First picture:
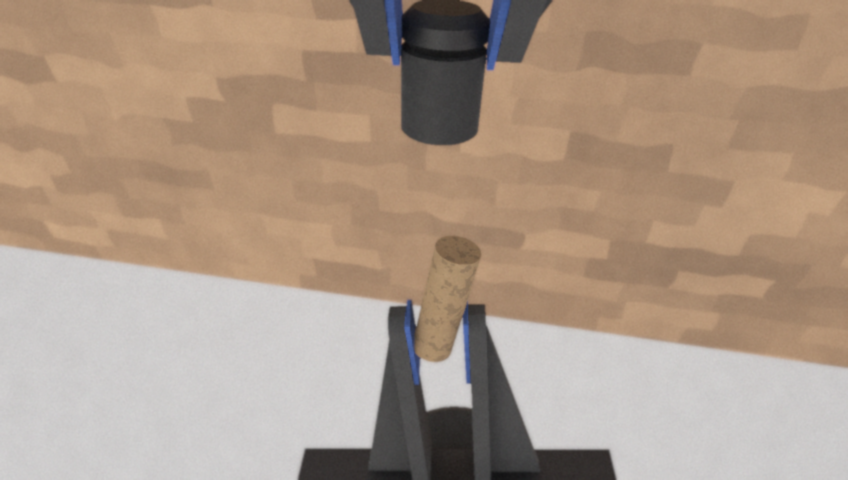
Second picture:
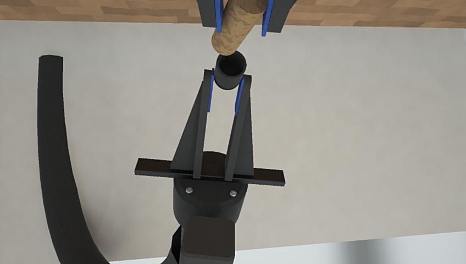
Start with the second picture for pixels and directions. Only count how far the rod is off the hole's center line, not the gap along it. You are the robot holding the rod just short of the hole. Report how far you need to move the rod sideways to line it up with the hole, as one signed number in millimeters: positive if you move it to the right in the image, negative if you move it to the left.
+5.8 mm
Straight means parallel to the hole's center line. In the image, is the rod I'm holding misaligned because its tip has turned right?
No
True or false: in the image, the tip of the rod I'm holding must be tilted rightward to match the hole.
True
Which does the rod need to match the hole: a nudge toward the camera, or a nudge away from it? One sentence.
It needs a nudge away from the camera.
